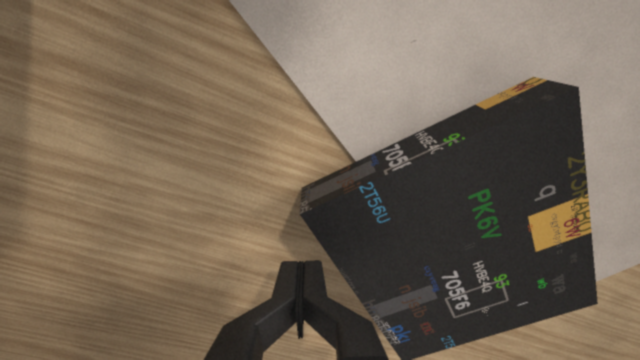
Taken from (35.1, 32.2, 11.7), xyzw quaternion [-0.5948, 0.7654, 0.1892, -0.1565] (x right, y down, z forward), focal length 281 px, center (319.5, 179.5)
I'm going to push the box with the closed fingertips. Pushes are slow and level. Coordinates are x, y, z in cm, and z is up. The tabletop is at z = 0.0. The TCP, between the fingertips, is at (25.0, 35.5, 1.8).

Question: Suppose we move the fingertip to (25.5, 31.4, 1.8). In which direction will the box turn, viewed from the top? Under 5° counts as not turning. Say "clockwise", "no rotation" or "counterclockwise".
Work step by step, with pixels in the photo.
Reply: The push goes from (302, 273) to (384, 249).
In the photo, it goes mostly right.
The center of mass is at (455, 247). Projected to the push's height, it's at (461, 257).
The push's line passes above the center of mass.
Pushing right, above the center of mass, turns it clockwise.
Answer: clockwise

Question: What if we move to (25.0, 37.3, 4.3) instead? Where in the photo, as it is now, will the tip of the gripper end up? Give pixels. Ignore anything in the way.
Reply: (258, 327)
